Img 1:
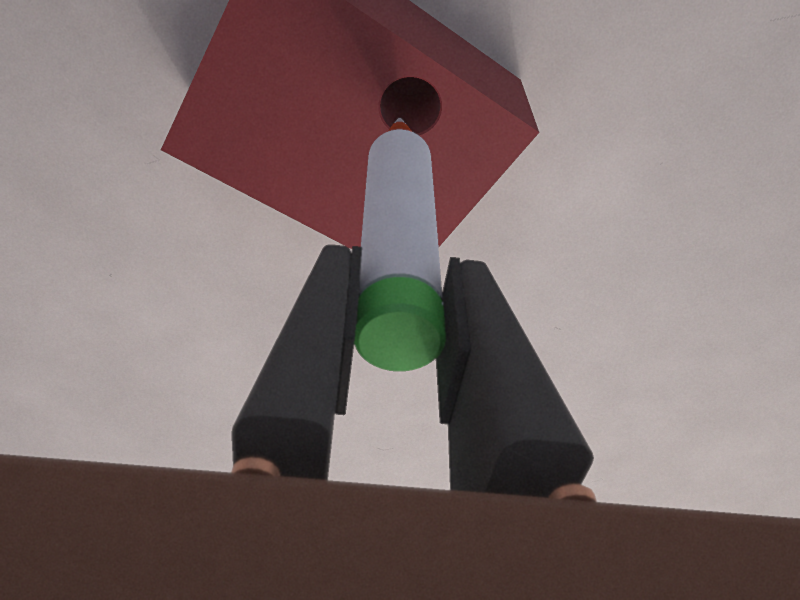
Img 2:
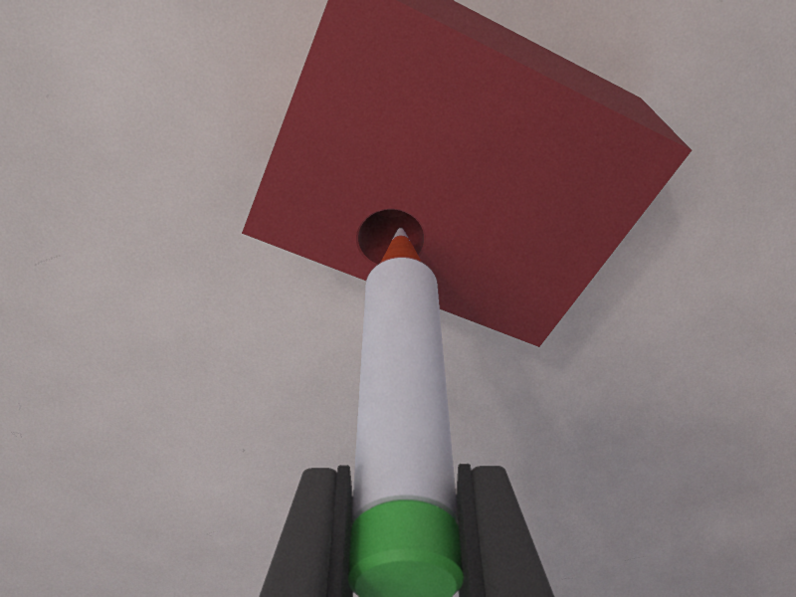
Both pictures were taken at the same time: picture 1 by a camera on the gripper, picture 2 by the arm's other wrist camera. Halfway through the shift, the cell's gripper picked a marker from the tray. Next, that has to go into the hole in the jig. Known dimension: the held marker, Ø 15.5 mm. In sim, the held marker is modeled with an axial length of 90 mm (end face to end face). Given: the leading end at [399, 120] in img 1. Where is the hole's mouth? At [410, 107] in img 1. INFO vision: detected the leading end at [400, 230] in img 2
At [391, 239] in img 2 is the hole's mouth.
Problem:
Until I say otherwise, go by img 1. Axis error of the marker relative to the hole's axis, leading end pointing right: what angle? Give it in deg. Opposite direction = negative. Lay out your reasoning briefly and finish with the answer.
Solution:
Leading end at [399, 120]
50 mm back along its center line: [399, 216]
If it were straight, that would be at [399, 223]
The difference has a component of 0.7 px right
At about 4.63 px/mm, that's 0.7 / 4.63 = 0.2 mm
Its back end leans asin(0.2 / 50) = 0° that way
Final answer: 0
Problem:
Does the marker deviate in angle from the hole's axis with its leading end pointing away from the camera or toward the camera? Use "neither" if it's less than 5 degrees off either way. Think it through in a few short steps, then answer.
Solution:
Leading end at [399, 120]
50 mm back along its center line: [399, 216]
If it were straight, that would be at [399, 223]
The difference has a component of 7.7 px toward the camera
At about 3.87 px/mm, that's 7.7 / 3.87 = 2.0 mm
Its back end leans asin(2.0 / 50) = 2° that way, so its leading end points away from the camera
Final answer: neither
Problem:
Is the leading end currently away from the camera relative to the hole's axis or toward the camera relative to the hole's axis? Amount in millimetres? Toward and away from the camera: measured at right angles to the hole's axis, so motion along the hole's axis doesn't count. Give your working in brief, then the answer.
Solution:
Img 1: leading end at [399, 120], hole at [410, 107]
Img 2: leading end at [400, 230], hole at [391, 239]
Let g be the gap along the axis, d the offset away from img 1's camera, and s the offset to the right in img 1
s ≈ -2.9 mm
In img 1 it looks 3.4 mm out along the axis: 0.41 g + 0.91 d + 0.02 s = 3.4
In img 2 it looks -2.3 mm out along the axis: 0.5 g - 0.85 d + 0.16 s = -2.3
Solving: g = 1.6 mm, d = 3.1 mm
Final answer: away, 3.1 mm
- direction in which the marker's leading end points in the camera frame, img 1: [0.00, -0.63, 0.78]
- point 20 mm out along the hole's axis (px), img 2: [390, 284]
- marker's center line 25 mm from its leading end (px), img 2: [401, 292]
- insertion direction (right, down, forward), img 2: [0.00, -0.58, 0.81]
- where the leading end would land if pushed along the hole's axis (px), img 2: [400, 227]
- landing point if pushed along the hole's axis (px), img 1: [399, 118]
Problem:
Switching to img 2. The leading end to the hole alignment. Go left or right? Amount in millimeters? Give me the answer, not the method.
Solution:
left, 2.4 mm
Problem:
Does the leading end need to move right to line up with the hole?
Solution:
no
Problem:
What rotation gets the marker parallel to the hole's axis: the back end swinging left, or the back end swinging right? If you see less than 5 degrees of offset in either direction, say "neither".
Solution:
neither
